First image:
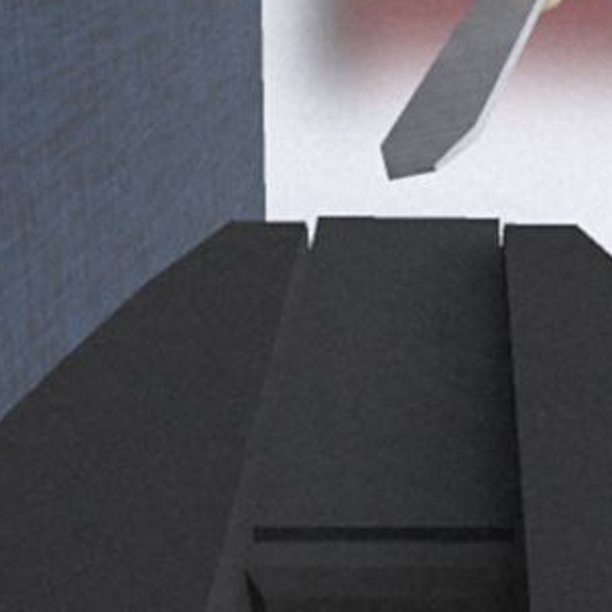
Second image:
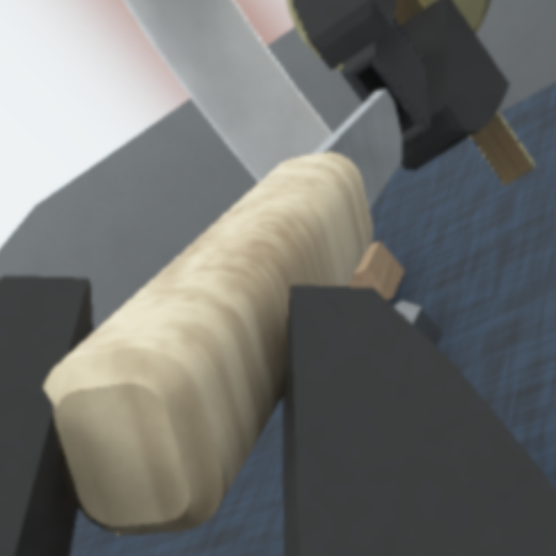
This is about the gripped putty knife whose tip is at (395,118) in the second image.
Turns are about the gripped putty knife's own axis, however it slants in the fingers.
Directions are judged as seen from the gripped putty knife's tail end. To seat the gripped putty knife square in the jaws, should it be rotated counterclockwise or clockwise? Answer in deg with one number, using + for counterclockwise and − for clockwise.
-16.7
